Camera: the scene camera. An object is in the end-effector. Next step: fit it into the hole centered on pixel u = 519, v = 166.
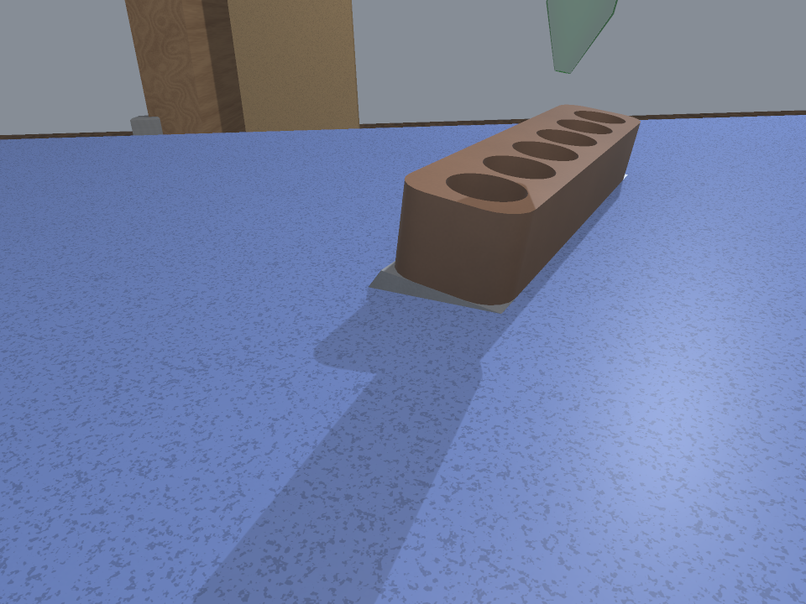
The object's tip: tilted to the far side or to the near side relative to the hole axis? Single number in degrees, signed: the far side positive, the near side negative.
-3

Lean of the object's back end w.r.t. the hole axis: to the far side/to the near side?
far side

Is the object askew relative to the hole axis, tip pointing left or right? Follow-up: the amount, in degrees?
2 deg left

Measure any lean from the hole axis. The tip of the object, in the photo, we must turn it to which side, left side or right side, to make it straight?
right

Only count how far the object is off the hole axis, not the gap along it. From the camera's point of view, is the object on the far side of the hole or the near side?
The far side

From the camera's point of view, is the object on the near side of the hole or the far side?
The far side.

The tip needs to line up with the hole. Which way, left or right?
left

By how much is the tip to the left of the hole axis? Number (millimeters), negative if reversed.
-7.3

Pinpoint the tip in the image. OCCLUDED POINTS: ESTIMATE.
(562, 72)

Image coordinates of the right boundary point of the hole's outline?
(556, 173)

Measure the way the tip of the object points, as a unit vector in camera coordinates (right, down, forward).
[-0.16, 0.88, 0.45]

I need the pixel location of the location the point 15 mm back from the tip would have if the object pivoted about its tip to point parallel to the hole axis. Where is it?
(573, 23)

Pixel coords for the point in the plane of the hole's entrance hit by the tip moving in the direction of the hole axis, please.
(543, 156)
